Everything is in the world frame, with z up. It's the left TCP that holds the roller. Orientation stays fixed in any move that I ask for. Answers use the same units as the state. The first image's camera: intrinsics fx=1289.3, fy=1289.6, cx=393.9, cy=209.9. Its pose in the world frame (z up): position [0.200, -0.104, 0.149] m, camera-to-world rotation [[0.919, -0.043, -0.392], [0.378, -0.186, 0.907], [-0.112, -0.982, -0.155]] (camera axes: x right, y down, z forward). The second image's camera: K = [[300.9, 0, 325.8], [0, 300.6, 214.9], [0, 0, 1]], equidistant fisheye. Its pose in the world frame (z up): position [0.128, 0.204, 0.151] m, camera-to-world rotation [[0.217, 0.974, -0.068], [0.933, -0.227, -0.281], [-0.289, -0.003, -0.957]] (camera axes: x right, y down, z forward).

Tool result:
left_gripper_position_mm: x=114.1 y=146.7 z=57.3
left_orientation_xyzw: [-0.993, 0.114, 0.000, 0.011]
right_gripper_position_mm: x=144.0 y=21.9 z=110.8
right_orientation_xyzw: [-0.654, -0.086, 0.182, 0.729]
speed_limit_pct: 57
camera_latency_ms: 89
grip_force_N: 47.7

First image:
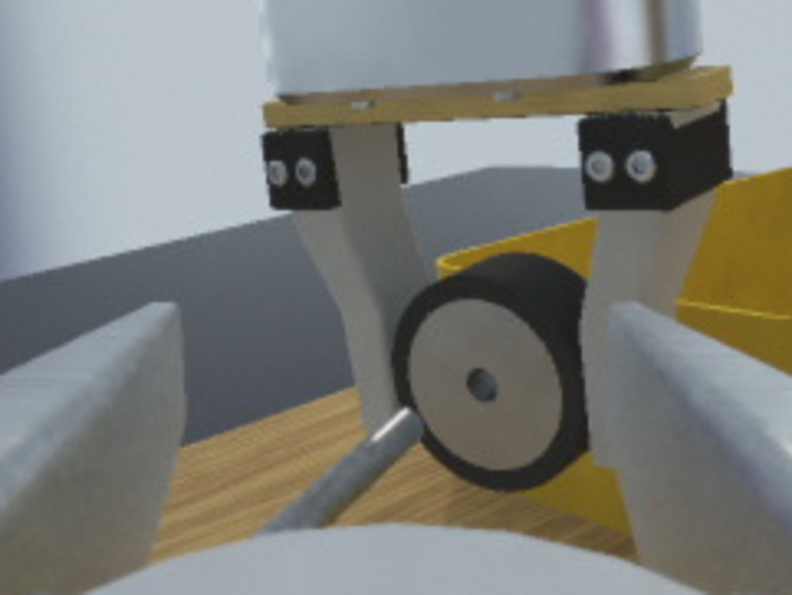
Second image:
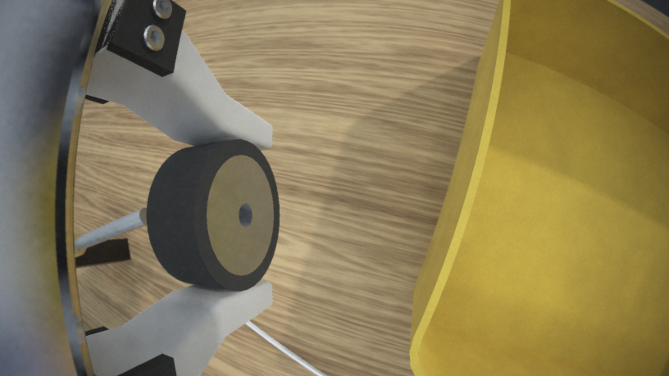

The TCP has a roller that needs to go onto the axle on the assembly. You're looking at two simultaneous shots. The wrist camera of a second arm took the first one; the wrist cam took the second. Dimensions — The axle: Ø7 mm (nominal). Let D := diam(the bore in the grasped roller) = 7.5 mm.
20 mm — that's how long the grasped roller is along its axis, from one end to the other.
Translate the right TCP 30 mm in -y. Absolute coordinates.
x=144.0 y=-8.1 z=110.8
